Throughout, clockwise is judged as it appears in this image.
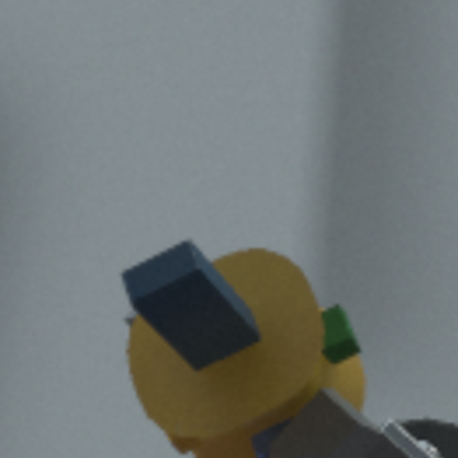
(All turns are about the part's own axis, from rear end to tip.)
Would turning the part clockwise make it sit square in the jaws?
no
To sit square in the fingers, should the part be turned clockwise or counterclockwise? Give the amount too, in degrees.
counterclockwise, 25°
